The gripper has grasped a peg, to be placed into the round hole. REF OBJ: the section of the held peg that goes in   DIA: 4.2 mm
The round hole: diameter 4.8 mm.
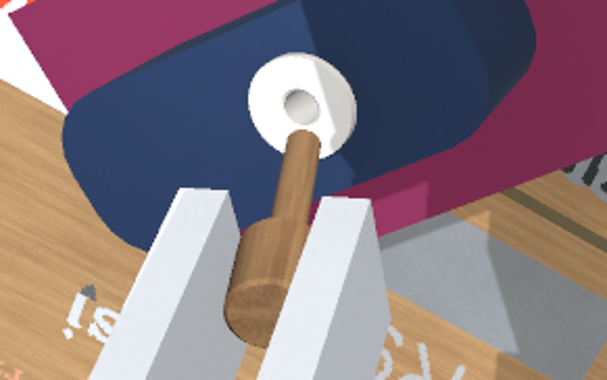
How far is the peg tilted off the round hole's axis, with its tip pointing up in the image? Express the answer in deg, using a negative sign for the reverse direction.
12
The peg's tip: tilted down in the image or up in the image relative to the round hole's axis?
Up
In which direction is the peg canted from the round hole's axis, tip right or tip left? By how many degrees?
Left, 15°
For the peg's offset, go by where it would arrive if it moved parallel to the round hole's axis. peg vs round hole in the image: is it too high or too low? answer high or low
low
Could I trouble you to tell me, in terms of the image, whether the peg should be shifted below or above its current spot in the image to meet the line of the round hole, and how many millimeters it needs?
Above, 1 mm
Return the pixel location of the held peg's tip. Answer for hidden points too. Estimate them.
[304, 141]
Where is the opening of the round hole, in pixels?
[300, 109]
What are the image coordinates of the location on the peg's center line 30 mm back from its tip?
[276, 285]
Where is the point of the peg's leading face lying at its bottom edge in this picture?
[306, 152]
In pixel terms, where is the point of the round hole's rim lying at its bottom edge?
[302, 126]
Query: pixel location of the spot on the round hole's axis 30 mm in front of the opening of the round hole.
[193, 190]
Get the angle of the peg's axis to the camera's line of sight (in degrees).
32°
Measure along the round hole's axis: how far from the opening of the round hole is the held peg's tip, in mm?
10 mm
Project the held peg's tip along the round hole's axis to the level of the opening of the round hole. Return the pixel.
[334, 116]
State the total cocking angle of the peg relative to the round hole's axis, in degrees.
20°
